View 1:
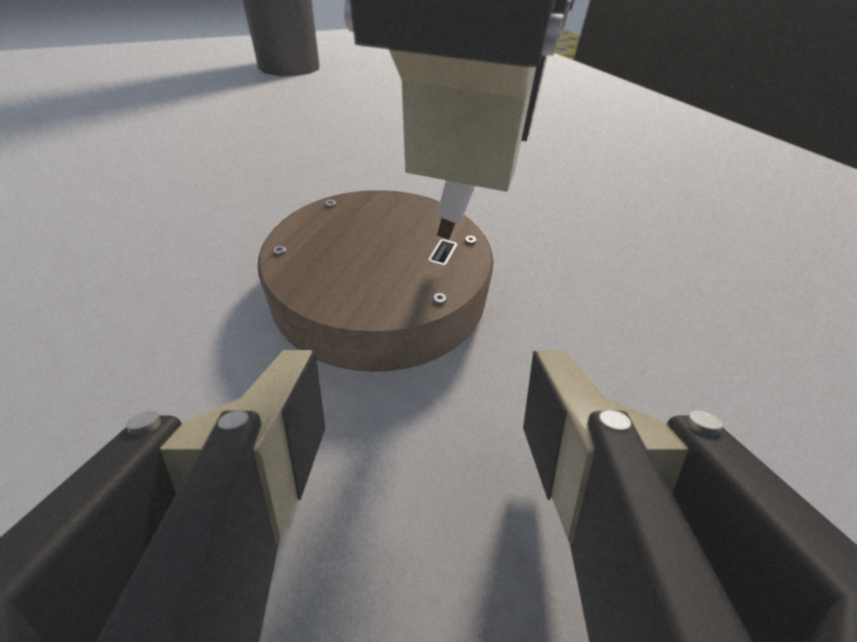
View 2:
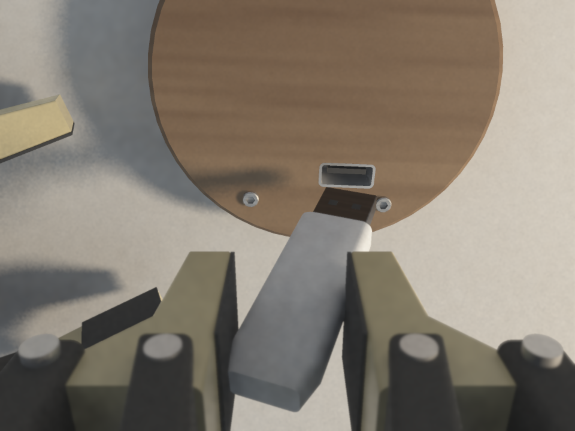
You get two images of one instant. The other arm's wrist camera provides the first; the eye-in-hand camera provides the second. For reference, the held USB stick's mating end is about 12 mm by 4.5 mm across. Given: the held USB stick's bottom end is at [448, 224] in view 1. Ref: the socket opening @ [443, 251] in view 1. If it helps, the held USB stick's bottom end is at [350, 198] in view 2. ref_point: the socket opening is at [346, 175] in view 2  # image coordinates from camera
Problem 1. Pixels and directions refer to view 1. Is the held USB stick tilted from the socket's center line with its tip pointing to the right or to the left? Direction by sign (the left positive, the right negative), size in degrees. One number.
6.7
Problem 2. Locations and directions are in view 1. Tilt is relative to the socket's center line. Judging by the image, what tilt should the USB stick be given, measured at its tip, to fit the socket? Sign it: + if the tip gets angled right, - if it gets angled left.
6.7°
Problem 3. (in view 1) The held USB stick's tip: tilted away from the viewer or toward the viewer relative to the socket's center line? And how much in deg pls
22.1° away
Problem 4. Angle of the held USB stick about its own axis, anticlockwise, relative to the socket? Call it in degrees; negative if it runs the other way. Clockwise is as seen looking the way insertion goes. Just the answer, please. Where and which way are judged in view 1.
2.5
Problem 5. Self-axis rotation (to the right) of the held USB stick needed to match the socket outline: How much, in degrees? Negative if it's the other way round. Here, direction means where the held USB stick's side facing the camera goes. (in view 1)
-2.5
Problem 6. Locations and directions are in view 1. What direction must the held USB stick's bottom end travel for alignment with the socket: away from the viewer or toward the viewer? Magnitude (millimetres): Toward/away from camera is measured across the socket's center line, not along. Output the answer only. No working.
0.3 mm away
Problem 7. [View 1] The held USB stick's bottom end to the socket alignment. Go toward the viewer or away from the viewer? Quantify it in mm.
0.3 mm away
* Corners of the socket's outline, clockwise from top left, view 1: [442, 240], [455, 243], [444, 263], [430, 259]
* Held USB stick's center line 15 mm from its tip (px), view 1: [457, 195]
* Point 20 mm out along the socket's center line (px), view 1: [448, 200]
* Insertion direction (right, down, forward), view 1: [-0.05, 0.68, 0.73]
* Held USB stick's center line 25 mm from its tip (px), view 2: [318, 269]
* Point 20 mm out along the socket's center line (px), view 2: [355, 210]
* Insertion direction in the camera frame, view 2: [0.00, -0.43, 0.90]
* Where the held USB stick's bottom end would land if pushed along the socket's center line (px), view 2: [346, 179]
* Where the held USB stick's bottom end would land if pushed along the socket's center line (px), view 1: [445, 252]
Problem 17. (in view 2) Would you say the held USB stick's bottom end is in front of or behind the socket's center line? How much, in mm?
0.9 mm behind
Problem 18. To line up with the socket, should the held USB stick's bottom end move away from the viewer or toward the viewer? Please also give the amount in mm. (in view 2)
0.9 mm toward
